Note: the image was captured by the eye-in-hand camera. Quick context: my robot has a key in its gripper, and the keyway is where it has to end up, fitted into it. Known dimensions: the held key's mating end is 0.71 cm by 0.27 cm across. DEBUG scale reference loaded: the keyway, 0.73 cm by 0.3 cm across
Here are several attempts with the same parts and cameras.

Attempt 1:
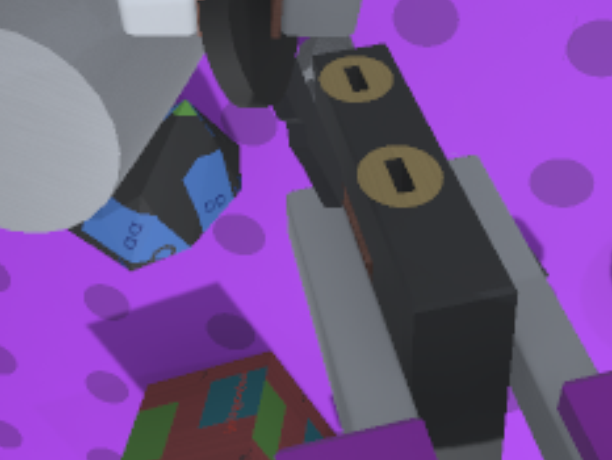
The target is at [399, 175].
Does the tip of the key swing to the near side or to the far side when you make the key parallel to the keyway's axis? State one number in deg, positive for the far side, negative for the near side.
-8
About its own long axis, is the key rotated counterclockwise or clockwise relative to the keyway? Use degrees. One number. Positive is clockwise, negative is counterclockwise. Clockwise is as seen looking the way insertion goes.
25
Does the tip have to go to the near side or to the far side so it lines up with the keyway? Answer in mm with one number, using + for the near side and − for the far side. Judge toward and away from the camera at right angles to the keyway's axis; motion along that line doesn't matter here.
-6.1
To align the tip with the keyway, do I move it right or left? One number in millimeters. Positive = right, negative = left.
9.9
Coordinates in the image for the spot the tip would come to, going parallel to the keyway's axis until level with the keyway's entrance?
[334, 204]

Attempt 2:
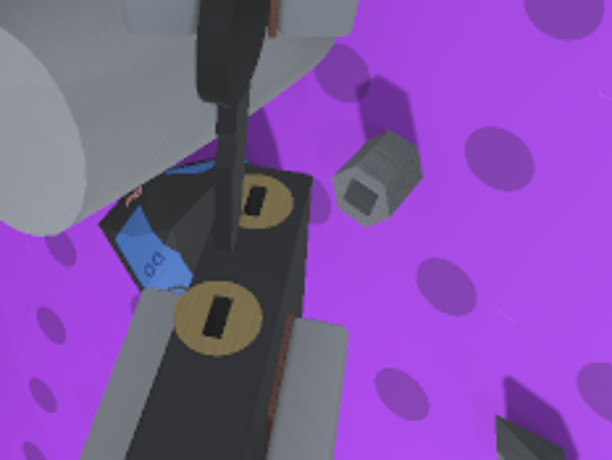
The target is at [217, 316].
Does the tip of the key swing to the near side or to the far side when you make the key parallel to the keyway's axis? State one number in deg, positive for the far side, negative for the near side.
-1
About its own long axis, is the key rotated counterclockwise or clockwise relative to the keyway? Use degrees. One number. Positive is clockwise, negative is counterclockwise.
2
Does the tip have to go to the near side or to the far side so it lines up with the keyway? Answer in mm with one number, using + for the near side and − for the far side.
2.5
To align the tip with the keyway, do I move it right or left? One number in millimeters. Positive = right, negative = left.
-0.8
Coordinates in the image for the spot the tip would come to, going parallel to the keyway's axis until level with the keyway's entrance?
[223, 302]

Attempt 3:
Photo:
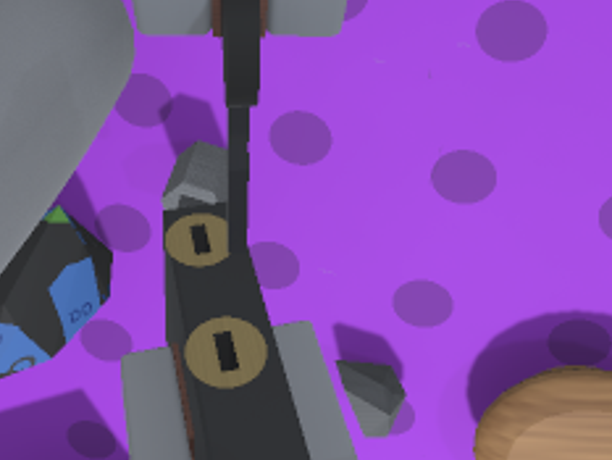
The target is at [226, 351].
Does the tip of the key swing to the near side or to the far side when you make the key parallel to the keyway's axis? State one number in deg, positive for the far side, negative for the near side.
-1
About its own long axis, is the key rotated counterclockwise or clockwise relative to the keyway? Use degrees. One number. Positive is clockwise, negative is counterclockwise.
9
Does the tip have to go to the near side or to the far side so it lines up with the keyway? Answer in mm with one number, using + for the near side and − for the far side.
-3.9
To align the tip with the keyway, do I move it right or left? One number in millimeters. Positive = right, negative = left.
-1.4
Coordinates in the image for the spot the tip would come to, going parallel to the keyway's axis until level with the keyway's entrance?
[234, 372]

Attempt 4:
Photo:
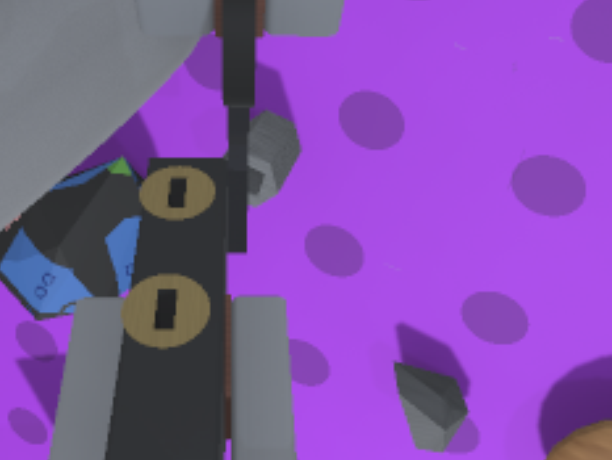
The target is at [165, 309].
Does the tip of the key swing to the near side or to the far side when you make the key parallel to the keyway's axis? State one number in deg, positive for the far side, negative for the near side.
0
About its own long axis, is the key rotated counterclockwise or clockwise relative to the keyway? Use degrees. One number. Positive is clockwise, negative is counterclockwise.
0
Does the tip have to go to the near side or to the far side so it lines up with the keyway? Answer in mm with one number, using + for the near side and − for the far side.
0.6
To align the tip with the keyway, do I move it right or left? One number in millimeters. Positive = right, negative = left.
-10.5
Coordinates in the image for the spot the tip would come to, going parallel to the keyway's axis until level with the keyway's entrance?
[236, 302]

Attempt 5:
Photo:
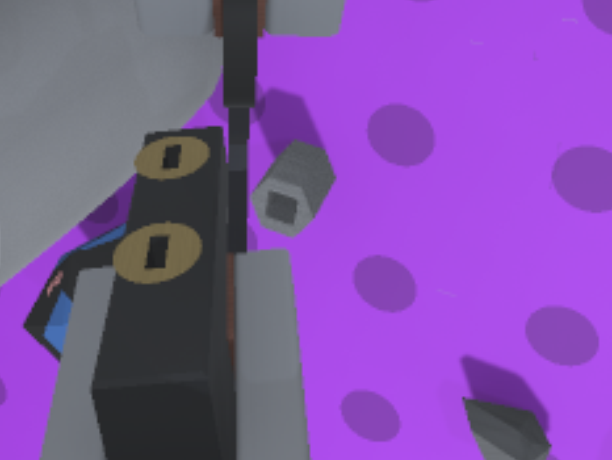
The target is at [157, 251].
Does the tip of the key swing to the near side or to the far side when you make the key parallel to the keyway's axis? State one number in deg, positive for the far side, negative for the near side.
-8
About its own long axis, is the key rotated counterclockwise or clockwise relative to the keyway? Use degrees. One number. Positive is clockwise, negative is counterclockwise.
-1
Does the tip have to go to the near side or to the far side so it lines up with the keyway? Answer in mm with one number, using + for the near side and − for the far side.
-3.9
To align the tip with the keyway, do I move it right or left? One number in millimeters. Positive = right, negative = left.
-11.4
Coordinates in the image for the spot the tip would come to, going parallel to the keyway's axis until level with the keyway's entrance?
[237, 252]

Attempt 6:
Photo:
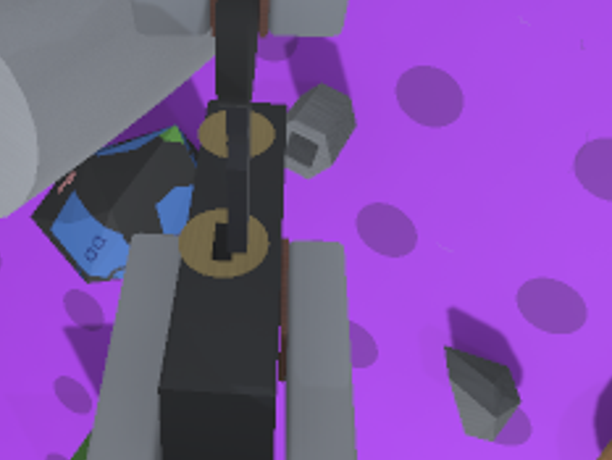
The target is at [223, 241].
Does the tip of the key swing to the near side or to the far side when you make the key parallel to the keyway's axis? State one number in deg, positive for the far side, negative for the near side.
0
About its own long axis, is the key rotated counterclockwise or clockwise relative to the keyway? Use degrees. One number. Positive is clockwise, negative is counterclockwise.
1
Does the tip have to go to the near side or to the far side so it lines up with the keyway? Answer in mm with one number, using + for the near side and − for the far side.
-1.5
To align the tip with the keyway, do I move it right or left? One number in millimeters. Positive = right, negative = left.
-2.0
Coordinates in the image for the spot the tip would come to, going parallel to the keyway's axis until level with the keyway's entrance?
[237, 249]

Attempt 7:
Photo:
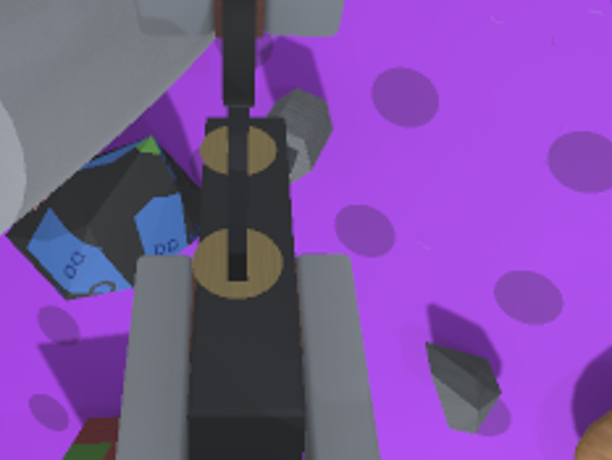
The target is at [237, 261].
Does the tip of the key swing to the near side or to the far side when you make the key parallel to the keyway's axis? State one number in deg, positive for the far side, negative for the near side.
0
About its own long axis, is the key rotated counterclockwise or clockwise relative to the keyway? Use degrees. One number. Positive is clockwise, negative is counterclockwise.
0
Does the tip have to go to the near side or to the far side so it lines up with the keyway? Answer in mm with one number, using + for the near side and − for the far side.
0.0
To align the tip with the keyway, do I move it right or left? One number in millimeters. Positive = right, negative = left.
0.0
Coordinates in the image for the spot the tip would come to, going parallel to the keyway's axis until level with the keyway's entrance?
[237, 261]

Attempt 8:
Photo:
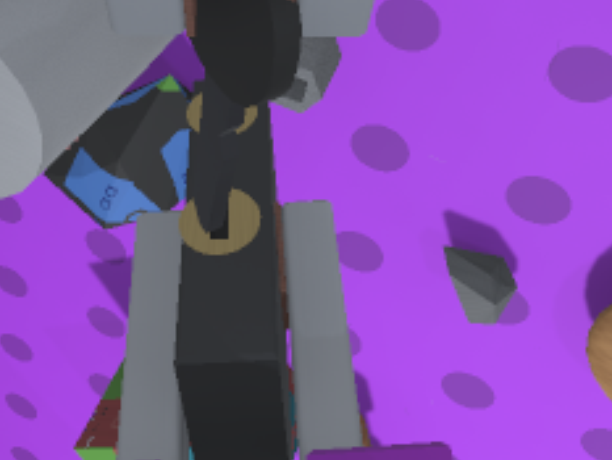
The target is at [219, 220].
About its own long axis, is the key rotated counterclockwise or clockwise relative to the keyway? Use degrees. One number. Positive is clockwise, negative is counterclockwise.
-31
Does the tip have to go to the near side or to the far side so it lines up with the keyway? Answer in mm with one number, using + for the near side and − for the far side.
-6.8
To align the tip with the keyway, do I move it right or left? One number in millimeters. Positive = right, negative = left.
1.4
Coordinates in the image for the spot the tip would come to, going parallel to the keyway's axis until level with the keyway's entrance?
[215, 257]
